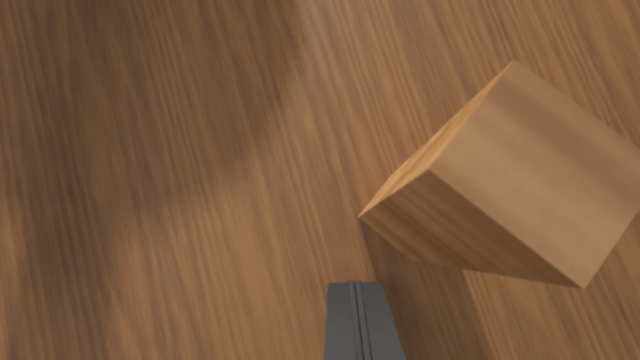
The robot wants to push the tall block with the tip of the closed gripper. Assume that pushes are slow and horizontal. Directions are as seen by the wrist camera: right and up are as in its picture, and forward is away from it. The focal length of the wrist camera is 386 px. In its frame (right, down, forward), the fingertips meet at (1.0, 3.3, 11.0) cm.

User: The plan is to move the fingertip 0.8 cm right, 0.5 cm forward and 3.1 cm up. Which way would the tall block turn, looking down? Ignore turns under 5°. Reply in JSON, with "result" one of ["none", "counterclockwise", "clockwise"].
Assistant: {"result": "clockwise"}
